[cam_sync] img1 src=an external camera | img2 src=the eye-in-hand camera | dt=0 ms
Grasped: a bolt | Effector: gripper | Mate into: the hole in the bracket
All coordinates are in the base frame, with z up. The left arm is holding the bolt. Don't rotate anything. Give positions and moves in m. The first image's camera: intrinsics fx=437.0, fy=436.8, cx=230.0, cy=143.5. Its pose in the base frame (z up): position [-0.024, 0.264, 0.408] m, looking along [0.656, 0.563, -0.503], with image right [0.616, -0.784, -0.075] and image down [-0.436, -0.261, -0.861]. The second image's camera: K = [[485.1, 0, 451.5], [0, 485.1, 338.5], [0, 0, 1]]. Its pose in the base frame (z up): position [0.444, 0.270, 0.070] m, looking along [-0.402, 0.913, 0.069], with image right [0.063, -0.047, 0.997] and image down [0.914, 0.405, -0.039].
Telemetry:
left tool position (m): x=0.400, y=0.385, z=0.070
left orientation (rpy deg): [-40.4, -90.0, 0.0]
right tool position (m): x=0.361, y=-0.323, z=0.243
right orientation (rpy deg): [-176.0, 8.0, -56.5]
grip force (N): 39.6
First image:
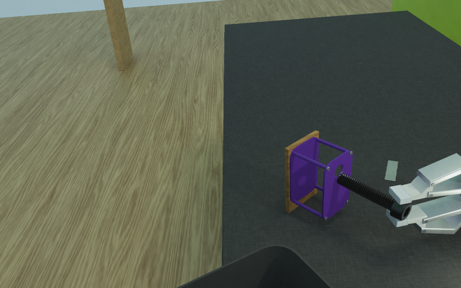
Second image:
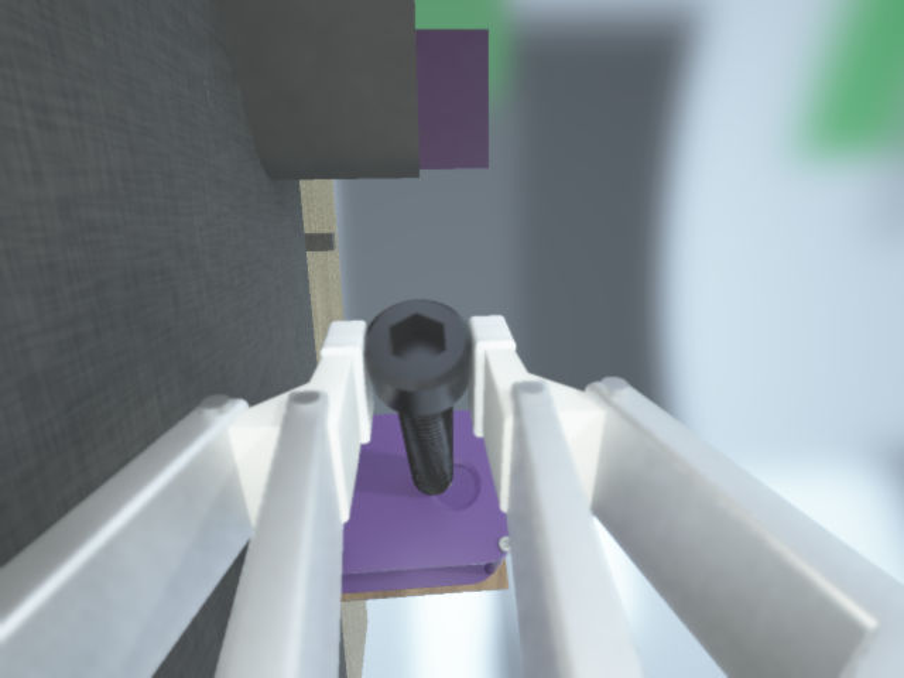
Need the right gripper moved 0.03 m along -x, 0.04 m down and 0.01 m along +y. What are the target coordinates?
x=0.331, y=-0.313, z=0.203

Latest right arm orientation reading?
[-176.0, 8.0, -56.5]
